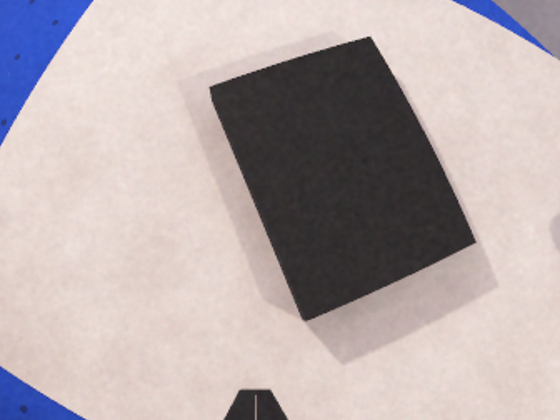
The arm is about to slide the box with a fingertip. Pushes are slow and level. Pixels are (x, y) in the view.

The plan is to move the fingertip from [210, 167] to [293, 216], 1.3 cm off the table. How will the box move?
It slides, and turns counterclockwise by about 15° (seen from above).
